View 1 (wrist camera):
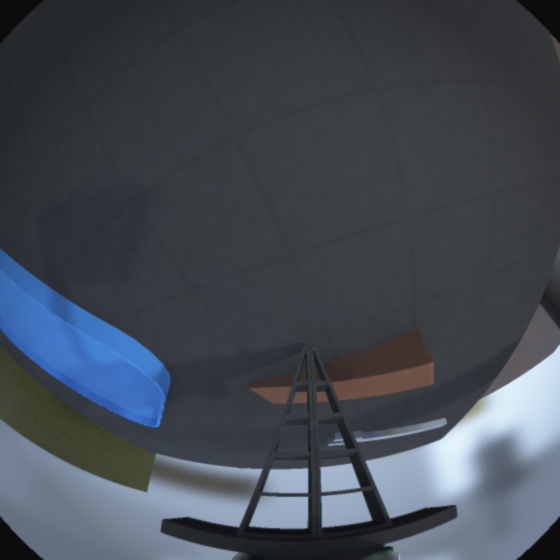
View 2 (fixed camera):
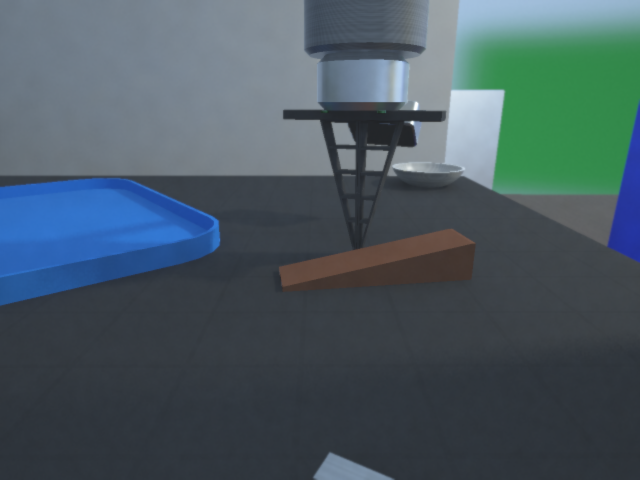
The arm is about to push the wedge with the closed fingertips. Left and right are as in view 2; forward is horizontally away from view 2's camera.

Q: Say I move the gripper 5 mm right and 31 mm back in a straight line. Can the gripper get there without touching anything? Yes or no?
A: No
